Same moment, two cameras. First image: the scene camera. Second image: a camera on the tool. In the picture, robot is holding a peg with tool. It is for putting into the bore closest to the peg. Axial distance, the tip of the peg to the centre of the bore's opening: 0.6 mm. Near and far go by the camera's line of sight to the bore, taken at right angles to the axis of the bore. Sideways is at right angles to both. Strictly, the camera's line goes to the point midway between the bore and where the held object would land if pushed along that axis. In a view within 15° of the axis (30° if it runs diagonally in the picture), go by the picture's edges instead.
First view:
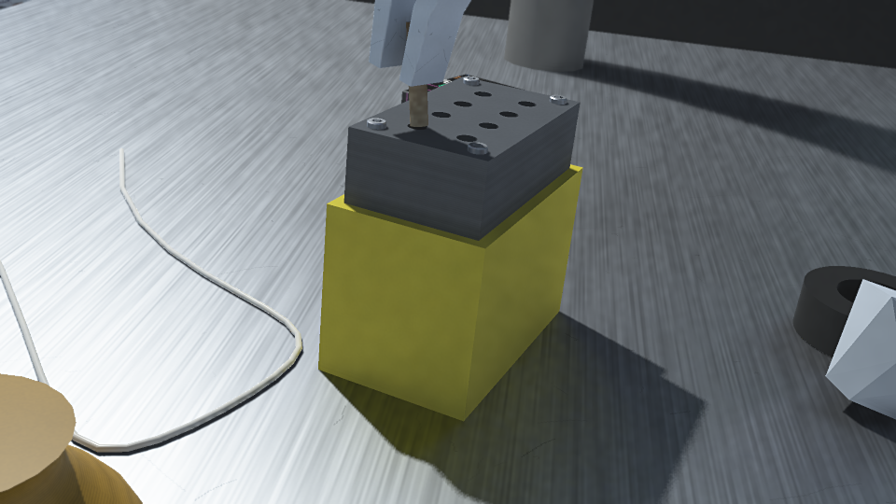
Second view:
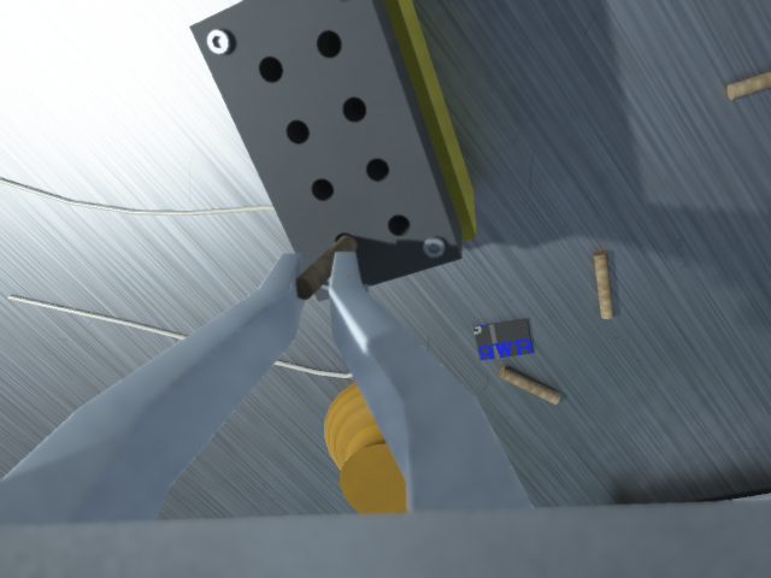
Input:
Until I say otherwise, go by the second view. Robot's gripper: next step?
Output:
Swing the peg's back end 8° right and 5° to the near side, pivoting on its leading end. Move the peg 1 mm left. Then guide it straight in.
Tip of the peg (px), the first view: [419, 125]
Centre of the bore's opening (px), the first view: [417, 126]
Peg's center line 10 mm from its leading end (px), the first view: [417, 88]
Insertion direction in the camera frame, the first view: [-0.10, 0.91, 0.41]
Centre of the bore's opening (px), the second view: [345, 243]
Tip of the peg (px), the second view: [347, 244]
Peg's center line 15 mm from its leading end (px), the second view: [325, 266]
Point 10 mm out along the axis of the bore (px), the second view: [337, 257]
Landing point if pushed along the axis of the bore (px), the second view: [348, 243]
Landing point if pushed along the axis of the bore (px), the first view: [419, 127]
